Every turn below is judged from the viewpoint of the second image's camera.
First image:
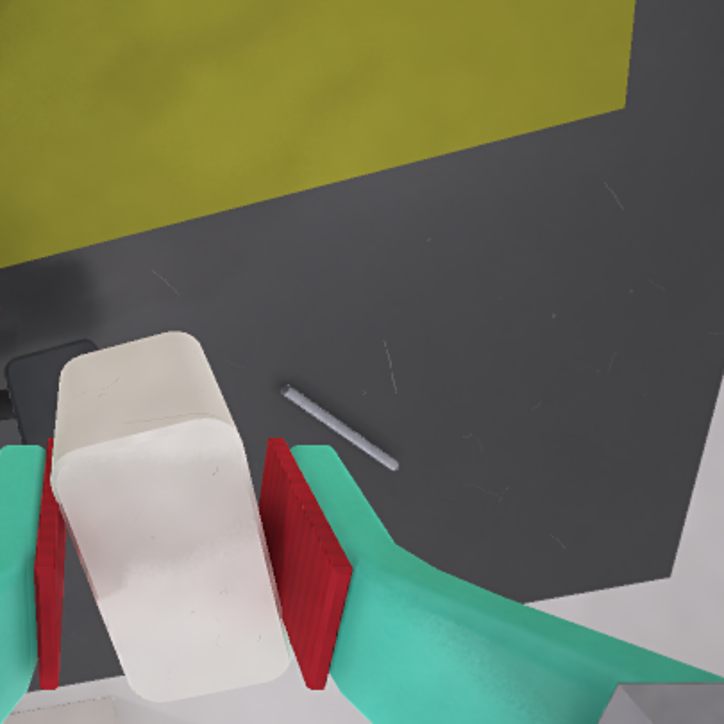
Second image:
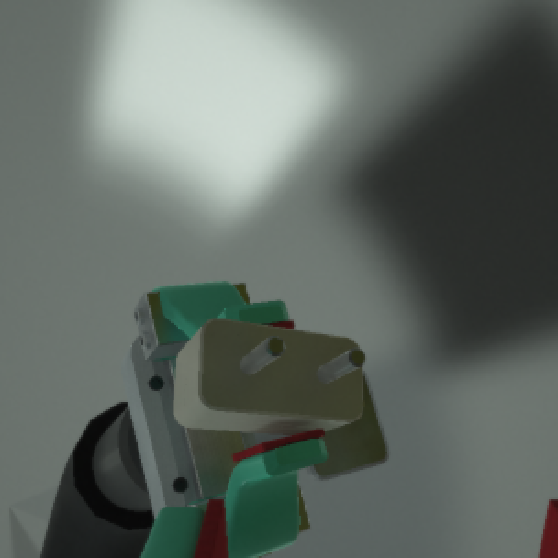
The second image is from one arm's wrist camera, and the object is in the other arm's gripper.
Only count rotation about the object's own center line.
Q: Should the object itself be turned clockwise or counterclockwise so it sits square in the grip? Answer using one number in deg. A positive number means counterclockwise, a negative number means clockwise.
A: 17
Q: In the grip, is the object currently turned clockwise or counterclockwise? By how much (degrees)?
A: Clockwise, 17°
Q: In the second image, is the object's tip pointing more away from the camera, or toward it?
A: Toward
